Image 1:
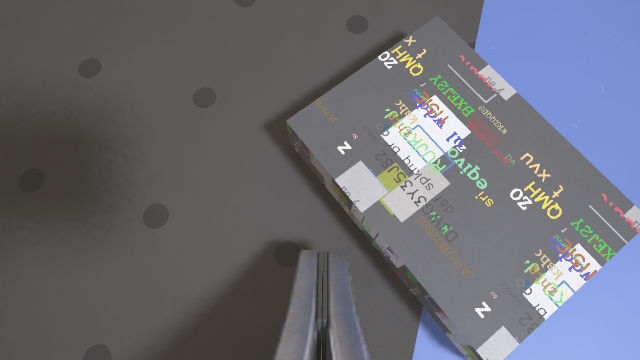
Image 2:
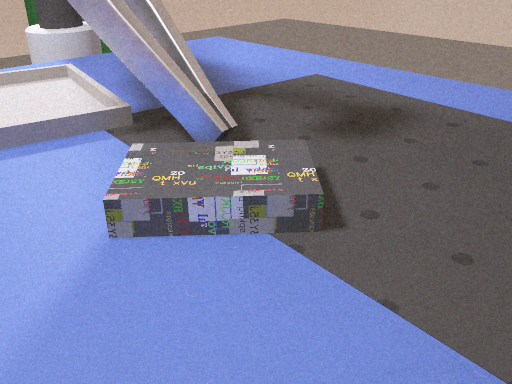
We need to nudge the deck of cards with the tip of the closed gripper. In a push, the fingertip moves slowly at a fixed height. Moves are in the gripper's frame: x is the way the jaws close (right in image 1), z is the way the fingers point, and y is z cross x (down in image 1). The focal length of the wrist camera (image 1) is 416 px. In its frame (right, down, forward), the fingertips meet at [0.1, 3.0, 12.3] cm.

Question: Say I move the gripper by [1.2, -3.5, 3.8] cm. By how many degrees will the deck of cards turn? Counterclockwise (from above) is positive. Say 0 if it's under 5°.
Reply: -29

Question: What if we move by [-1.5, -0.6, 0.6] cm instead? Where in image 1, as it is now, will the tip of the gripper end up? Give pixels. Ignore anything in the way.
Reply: [272, 249]

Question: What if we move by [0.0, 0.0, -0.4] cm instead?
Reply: [322, 291]

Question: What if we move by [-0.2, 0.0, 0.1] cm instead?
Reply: [317, 276]

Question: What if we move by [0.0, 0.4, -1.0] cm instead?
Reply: [321, 317]
